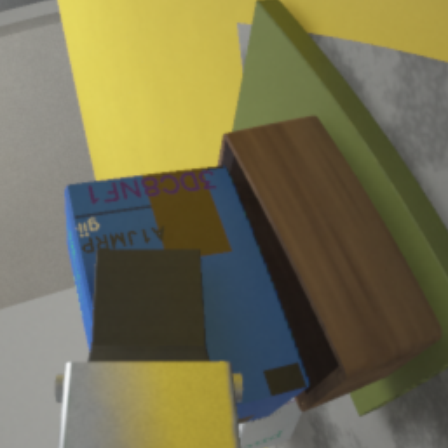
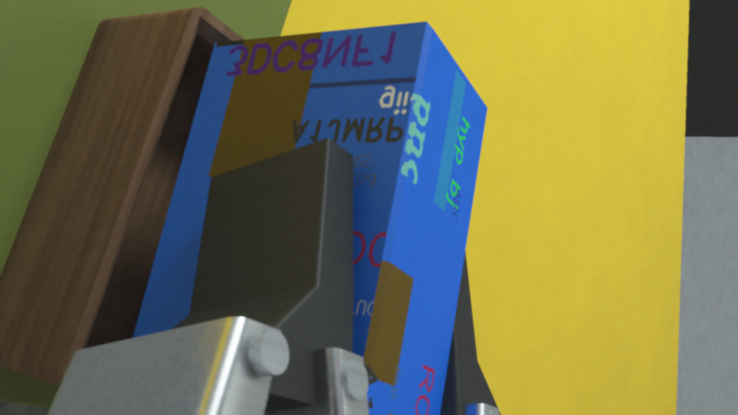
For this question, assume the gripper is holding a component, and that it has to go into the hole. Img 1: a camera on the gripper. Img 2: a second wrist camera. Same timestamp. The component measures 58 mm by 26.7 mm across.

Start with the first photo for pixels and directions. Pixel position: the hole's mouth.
(266, 274)

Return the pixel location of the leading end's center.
(251, 290)

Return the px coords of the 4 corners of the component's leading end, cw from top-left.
(228, 169), (309, 383), (271, 411), (208, 224)

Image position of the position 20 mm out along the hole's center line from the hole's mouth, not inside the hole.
(190, 298)

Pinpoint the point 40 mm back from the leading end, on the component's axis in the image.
(89, 320)

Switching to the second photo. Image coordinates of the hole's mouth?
(207, 218)

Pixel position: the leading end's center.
(217, 230)

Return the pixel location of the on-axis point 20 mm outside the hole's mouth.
(291, 227)

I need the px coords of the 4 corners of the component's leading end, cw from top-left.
(213, 49), (290, 115), (221, 406), (119, 383)

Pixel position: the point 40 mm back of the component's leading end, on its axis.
(430, 240)

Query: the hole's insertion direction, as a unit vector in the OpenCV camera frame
[-0.81, -0.06, 0.58]

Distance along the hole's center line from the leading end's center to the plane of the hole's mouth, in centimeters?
0.48 cm

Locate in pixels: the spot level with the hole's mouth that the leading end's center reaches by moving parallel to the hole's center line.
(198, 228)

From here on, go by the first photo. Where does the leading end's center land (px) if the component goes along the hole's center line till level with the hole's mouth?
(268, 285)

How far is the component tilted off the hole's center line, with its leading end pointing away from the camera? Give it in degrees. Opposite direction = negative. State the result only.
4

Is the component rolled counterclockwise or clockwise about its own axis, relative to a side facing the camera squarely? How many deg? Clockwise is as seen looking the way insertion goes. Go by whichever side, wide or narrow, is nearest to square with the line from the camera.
Counterclockwise, 23 degrees

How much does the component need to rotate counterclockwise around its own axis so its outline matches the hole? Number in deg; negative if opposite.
0

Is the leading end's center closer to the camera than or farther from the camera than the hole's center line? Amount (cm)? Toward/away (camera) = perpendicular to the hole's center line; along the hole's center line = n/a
Farther, 0.04 cm

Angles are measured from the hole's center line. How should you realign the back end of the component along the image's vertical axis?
Tilt it down

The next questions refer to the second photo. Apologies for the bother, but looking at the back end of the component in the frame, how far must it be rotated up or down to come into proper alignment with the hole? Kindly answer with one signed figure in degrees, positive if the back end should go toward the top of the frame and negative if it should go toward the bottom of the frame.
-3°
